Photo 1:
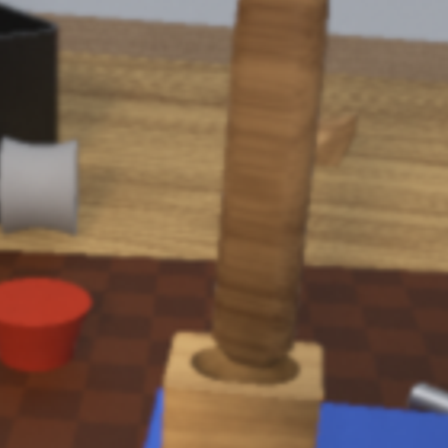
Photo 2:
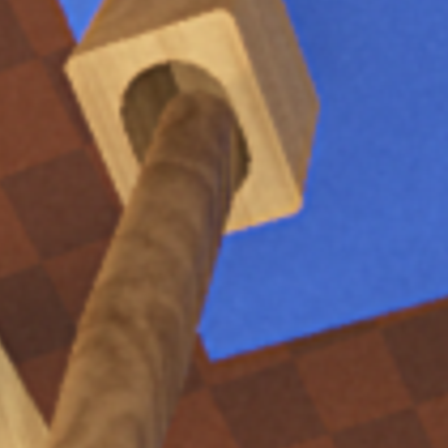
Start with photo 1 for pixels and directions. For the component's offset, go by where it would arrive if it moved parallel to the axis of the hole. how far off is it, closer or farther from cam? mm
farther, 2 mm
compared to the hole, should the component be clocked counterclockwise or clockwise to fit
counterclockwise
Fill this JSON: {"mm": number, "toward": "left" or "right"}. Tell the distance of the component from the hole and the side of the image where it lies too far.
{"mm": 1, "toward": "right"}
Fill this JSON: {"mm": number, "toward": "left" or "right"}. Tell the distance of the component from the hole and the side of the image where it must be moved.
{"mm": 1, "toward": "left"}
